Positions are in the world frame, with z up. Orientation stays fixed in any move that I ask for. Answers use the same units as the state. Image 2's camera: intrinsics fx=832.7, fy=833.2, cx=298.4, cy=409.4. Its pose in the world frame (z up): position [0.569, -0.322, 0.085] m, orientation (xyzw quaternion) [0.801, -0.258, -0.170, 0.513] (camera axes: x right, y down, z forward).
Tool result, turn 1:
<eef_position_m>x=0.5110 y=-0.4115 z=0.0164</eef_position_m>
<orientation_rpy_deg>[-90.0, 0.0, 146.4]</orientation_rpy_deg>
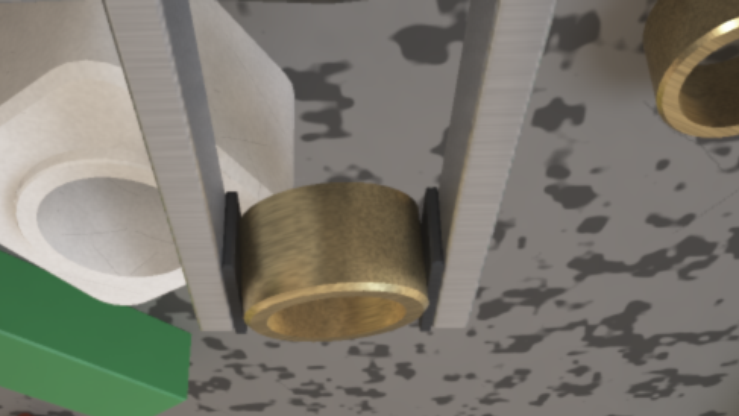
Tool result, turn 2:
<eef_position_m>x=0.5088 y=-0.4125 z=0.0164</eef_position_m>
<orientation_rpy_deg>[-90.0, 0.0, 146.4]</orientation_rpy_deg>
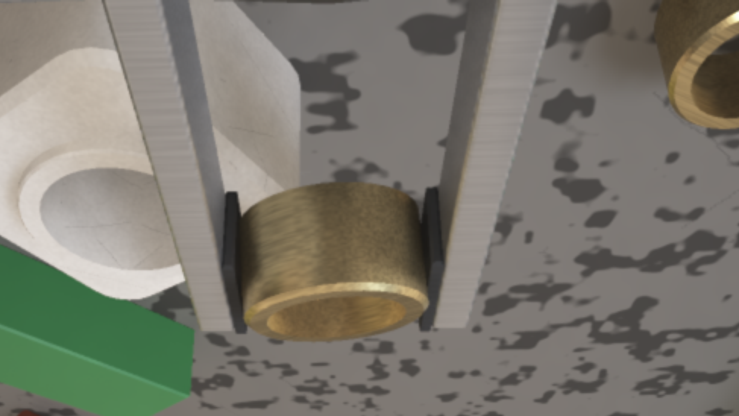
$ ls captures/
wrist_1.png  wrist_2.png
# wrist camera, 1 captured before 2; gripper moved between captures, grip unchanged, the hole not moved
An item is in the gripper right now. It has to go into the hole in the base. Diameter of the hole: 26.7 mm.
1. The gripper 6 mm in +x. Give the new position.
x=0.5148 y=-0.4125 z=0.0164
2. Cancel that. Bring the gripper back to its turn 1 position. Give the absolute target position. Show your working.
Now at x=0.5088 y=-0.4125 z=0.0164
Move by x=0.0022 y=0.0010 z=0.0000
x: 0.5088 + 0.0022 = 0.5110
y: -0.4125 + 0.0010 = -0.4115
z: 0.0164 + 0.0000 = 0.0164
So: x=0.5110 y=-0.4115 z=0.0164
